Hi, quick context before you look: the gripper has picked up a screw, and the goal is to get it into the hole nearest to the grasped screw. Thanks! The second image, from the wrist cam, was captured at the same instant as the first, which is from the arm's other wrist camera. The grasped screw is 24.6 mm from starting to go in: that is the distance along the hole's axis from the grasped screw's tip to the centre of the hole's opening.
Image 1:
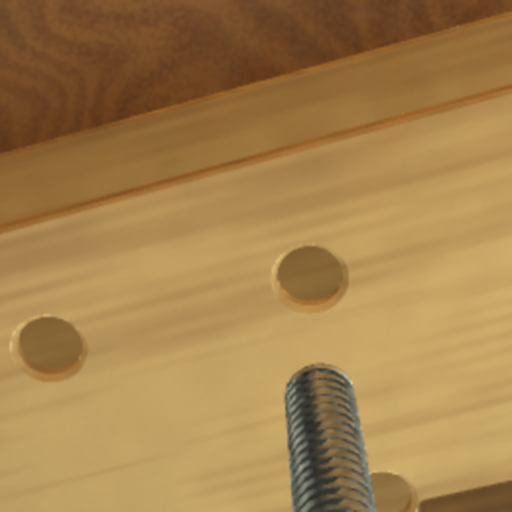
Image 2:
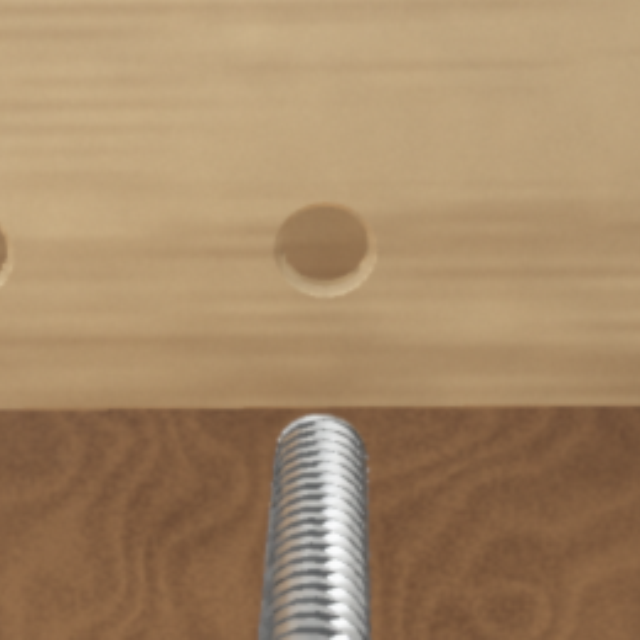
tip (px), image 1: [319, 393]
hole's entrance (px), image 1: [310, 278]
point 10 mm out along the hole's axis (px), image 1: [311, 329]
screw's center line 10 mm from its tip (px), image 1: [329, 469]
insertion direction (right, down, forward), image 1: [-0.02, -0.28, 0.96]
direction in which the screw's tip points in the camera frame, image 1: [-0.07, -0.27, 0.96]
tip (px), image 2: [321, 452]
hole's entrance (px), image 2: [325, 250]
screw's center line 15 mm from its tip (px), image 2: [315, 609]
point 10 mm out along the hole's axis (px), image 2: [330, 309]
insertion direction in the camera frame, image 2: [0.02, -0.29, 0.96]
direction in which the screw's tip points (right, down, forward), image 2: [0.07, -0.29, 0.95]
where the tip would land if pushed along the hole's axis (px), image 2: [311, 278]
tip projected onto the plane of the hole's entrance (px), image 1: [313, 255]

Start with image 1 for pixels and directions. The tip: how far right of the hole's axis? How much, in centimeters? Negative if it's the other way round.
0.05

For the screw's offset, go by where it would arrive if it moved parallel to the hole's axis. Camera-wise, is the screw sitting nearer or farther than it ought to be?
nearer

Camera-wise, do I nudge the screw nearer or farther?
farther

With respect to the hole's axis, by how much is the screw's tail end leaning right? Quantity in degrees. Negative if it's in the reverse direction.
3

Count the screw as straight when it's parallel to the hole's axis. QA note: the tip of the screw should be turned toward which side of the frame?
Right

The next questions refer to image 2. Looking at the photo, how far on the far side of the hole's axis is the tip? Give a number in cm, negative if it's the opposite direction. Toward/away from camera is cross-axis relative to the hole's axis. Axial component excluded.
0.24

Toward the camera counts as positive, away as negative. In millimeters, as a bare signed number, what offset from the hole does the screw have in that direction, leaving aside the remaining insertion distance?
-2.4
